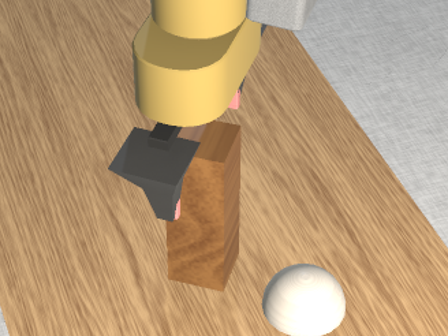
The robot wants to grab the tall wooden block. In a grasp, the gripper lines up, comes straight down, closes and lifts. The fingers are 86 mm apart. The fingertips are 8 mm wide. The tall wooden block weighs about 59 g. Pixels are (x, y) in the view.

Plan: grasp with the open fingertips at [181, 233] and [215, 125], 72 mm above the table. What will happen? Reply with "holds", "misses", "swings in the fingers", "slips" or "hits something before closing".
holds
